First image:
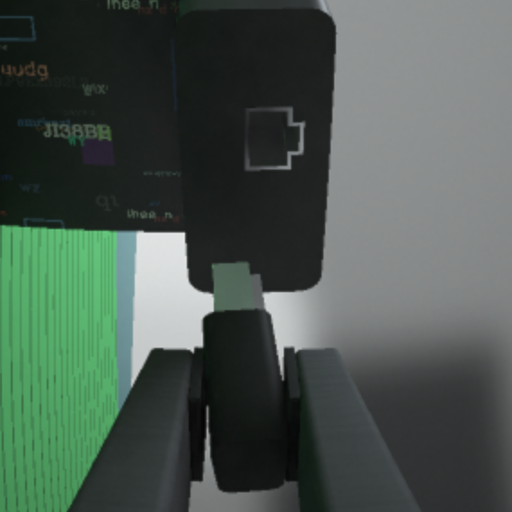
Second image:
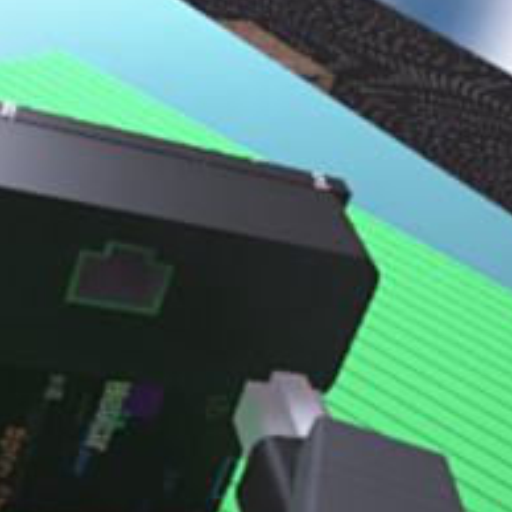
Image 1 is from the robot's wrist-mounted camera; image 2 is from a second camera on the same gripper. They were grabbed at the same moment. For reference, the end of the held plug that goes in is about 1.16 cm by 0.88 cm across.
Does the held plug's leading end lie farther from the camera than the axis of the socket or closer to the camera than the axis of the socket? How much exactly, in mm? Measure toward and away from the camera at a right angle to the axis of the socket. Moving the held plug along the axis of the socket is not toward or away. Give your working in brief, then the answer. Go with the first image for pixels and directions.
The first image: tip at (230, 284), socket at (268, 139)
The second image: tip at (276, 403), socket at (120, 283)
Let g be the gap along the axis, d the offset away from the first image's camera, and s the offset to the right in the first image
s ≈ -8.4 mm
In the first image it looks 27.2 mm out along the axis: 0.52 g + 0.85 d + 0.05 s = 27.2
In the second image it looks 19.7 mm across the axis (right is positive): 0.93 d + 0.36 s = 19.7
Solving: g = 13.2 mm, d = 24.4 mm
Answer: Farther, 24.4 mm
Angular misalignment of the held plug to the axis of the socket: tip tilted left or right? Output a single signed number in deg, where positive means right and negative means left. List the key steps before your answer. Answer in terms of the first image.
Tip at (230, 284)
30 mm back along its center line: (244, 409)
If it were straight, that would be at (231, 409)
The difference has a component of 13.0 px right
At about 6.45 px/mm, that's 13.0 / 6.45 = 2.0 mm
Its rear end leans asin(2.0 / 30) = 4° that way, so its tip points left
Answer: -4
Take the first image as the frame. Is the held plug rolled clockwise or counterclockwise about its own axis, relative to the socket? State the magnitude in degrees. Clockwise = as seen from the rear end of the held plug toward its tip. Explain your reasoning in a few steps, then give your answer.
Across its tip, its midline runs from (207, 285) to (253, 282)
Matched to the socket, that would run from (207, 285) to (253, 282)
So it's rolled about 0°
Answer: 0 degrees
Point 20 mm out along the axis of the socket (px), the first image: (275, 202)
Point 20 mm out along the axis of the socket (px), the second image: (132, 369)
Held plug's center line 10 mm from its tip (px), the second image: (294, 448)
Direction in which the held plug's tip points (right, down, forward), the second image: [-0.29, -0.38, 0.88]
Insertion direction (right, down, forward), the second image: [-0.27, -0.44, 0.86]
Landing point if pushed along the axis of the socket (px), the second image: (258, 348)
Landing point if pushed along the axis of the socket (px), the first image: (230, 240)
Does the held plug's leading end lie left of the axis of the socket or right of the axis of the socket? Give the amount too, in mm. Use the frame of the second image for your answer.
Right, 17.8 mm
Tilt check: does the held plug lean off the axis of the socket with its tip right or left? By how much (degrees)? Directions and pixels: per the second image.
Left, 2 degrees
